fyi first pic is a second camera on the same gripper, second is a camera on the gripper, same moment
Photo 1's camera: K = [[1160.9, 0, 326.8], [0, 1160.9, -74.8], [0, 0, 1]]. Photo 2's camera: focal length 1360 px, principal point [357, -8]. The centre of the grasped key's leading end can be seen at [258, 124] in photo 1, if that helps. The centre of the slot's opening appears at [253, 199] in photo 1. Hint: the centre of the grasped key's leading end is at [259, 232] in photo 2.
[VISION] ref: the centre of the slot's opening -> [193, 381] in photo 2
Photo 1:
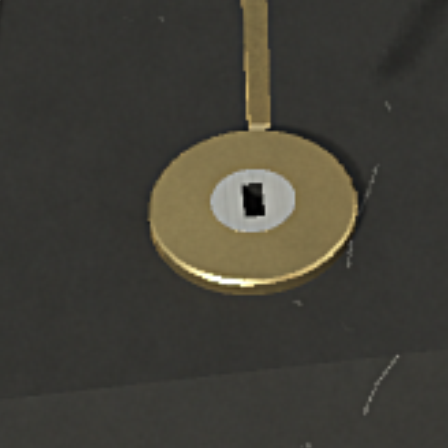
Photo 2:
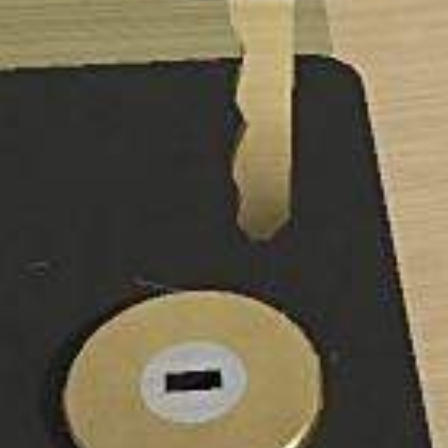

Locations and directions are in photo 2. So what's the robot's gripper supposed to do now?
Move the grasped key 8.2 mm to the left and 0.5 mm nearer to the camera. Then slide it straight in.
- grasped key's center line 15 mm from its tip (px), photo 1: [255, 33]
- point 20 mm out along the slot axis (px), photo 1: [249, 93]
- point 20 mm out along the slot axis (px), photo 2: [184, 253]
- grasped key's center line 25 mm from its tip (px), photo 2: [260, 42]
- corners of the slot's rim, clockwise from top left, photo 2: [165, 373], [221, 369], [222, 389], [164, 393]
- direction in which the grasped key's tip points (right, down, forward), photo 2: [-0.04, 0.84, 0.54]
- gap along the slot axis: 21.9 mm
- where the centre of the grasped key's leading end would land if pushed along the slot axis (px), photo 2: [263, 372]
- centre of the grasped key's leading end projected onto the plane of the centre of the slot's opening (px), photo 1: [262, 242]
